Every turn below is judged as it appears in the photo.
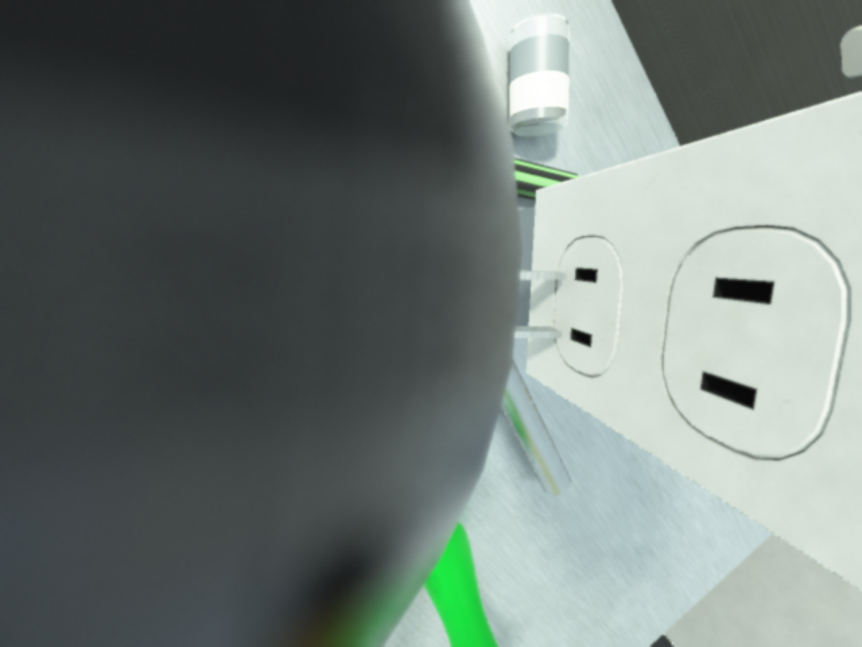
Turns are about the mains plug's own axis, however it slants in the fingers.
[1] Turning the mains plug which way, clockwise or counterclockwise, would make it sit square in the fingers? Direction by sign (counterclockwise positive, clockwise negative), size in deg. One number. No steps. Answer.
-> 11
